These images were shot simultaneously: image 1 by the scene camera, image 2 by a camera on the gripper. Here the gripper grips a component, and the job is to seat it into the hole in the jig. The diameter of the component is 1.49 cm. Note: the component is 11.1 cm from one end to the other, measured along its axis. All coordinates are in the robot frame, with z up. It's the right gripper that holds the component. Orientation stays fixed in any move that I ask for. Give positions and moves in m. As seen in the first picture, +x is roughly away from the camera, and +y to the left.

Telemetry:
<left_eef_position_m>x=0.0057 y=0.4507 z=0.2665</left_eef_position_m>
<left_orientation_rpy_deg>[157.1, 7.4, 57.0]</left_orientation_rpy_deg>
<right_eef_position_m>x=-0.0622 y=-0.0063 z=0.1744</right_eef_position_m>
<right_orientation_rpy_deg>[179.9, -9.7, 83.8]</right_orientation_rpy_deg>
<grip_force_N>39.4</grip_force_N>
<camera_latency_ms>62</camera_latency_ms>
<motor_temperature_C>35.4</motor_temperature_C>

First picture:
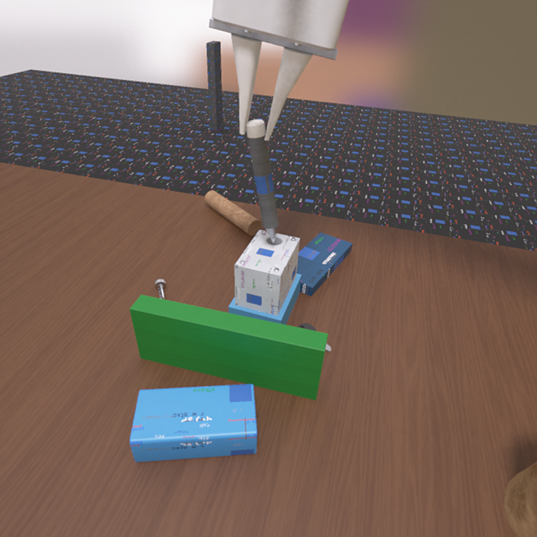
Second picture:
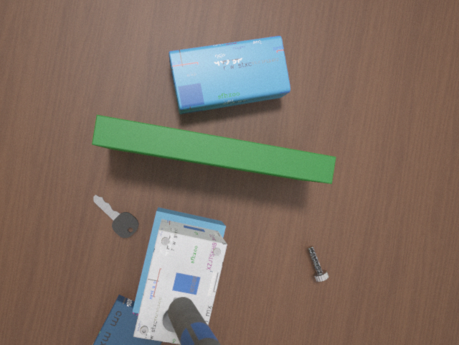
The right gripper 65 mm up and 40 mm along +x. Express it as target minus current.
x=0.0400 y=0.0000 z=0.0650

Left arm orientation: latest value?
[157.1, 7.4, 57.0]
